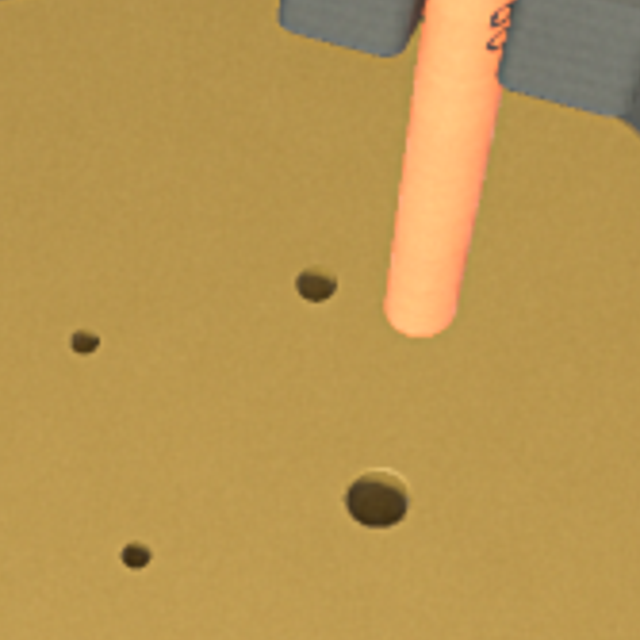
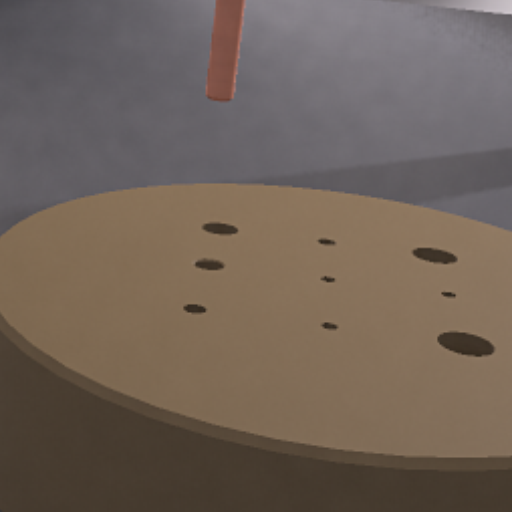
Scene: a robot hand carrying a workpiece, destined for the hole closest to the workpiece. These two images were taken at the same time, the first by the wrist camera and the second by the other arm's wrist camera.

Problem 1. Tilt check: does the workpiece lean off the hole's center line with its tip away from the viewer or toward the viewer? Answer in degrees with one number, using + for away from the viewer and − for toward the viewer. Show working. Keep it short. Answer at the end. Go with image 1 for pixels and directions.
If it were straight, the workpiece would be seen about 28° from end-on
It's seen about 28° from end-on
Its tail end leans 28 - 28 = 0°
Answer: 0
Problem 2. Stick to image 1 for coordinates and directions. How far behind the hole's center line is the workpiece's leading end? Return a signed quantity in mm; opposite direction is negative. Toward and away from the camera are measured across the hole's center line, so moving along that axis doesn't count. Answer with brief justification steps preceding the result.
Image 1: tip at (420, 308), hole at (378, 498)
Image 2: tip at (218, 99), hole at (208, 264)
Let g be the gap along the axis, d the offset away from image 1's camera, and s the offset to the right in image 1
s ≈ 0.3 mm
In image 1 it looks 15.8 mm out along the axis: 0.38 g + 0.92 d = 15.8
In image 2 it looks 32.6 mm out along the axis: 0.94 g - 0.29 d + 0.16 s = 32.6
Solving: g = 35.4 mm, d = 2.5 mm
Answer: +2.5
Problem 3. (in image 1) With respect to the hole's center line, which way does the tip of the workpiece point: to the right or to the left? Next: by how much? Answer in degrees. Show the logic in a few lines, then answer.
Tip at (420, 308)
30 mm back along its center line: (457, 92)
If it were straight, that would be at (464, 94)
The difference has a component of 7.0 px to the left
At about 15.35 px/mm, that's 7.0 / 15.35 = 0.5 mm
Its tail end leans asin(0.5 / 30) = 1° that way, so its tip points to the right
Answer: Right, 1°
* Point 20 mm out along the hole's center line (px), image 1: (395, 414)
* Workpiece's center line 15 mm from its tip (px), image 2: (227, 25)
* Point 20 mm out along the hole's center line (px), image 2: (218, 171)
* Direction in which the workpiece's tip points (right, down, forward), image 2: [-0.12, 0.98, 0.18]
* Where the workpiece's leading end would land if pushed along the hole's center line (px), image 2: (201, 266)
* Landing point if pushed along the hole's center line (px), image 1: (386, 475)
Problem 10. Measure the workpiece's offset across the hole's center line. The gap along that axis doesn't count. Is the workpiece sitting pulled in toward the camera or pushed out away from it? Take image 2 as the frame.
Pulled in toward the camera, 2.1 mm.
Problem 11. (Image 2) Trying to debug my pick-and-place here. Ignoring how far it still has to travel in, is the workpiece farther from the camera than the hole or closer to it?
Closer
